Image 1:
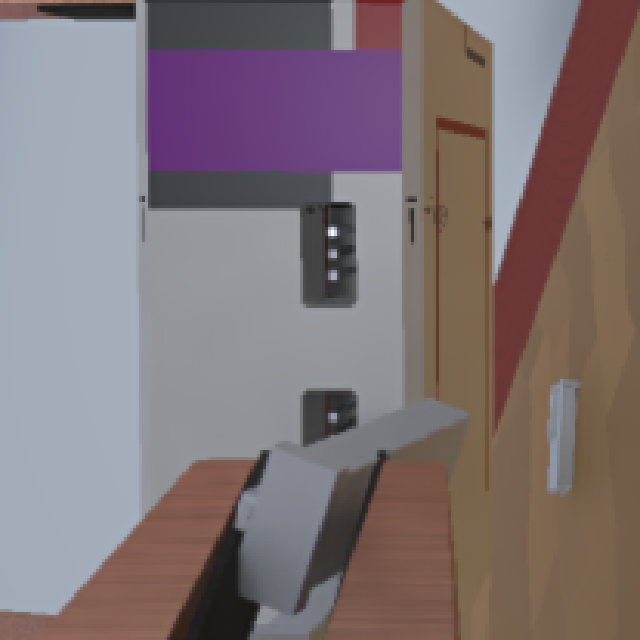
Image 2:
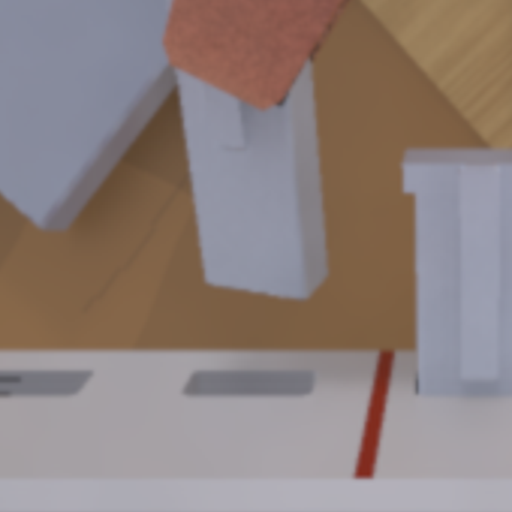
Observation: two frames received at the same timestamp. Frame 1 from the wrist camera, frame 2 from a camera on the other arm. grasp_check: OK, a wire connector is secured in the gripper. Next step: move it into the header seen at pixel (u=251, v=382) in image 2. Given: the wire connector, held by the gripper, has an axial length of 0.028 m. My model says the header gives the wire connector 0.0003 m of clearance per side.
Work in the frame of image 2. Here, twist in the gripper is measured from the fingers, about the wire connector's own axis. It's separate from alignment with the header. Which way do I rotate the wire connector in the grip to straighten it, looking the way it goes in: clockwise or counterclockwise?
counterclockwise
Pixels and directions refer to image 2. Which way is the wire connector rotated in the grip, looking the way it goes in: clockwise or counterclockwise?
clockwise
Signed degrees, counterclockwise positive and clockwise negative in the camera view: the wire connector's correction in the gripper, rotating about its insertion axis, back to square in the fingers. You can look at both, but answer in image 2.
19°
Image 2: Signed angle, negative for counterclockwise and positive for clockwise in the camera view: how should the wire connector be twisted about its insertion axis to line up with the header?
-18°
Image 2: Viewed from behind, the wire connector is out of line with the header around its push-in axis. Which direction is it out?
Clockwise
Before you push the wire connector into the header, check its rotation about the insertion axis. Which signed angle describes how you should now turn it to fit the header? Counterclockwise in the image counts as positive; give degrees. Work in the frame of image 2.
+18°
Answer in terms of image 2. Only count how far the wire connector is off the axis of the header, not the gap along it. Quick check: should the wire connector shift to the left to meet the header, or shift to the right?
It should shift to the left.
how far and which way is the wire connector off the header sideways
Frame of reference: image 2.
1.8 mm right
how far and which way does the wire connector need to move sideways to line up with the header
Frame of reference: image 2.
1.8 mm left
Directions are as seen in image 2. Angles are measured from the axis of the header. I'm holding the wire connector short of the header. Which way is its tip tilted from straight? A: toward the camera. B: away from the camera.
B
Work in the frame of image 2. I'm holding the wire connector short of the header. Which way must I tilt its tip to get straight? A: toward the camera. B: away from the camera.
A
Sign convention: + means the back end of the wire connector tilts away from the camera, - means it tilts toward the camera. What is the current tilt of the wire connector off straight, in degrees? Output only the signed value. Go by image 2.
-11
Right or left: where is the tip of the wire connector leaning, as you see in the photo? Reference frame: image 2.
right
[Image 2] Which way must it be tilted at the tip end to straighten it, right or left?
left
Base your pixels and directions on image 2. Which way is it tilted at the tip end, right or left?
right
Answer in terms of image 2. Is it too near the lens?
No
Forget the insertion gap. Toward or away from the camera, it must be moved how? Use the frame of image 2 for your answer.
Toward the camera
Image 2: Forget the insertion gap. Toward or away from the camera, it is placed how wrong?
Too far away from the camera
